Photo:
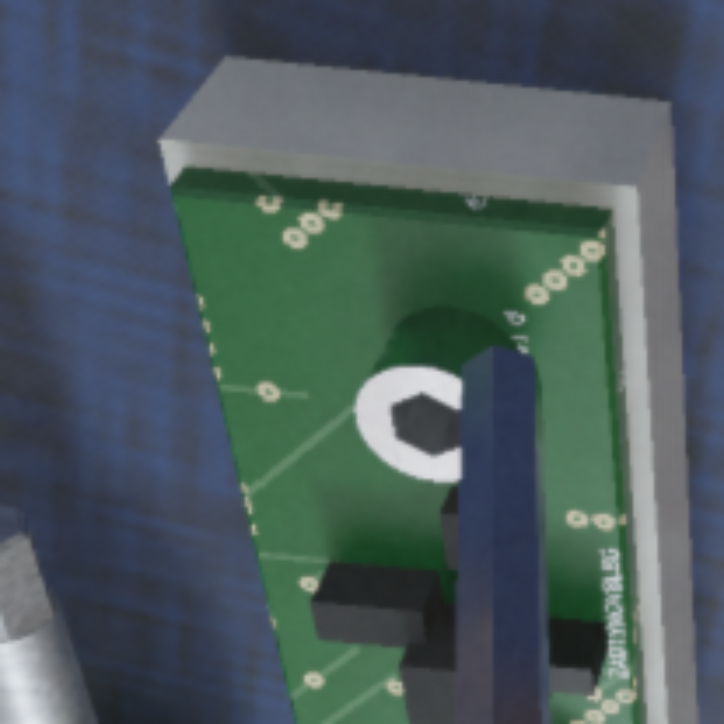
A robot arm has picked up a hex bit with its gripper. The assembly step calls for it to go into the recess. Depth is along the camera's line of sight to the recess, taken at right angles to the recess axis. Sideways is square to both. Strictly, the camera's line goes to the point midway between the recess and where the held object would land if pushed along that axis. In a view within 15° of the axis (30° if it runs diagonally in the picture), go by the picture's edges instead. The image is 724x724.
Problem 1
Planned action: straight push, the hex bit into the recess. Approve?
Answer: Not yet. Swing the hex bit's tail end 15 degrees left, pivoting on its tip. Twist it 6 degrees clockwise, as seen from its tail end. Move the hex bit 3.2 mm left and 10.2 mm farther from the camera. Then slide it straight in.
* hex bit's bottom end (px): (502, 372)
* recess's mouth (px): (428, 425)
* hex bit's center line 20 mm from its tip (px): (502, 574)
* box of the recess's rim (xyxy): [389, 393, 466, 456]
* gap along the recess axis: 3.1 mm
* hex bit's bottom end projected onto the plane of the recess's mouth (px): (513, 348)
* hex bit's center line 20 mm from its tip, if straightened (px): (421, 554)
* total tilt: 15 degrees
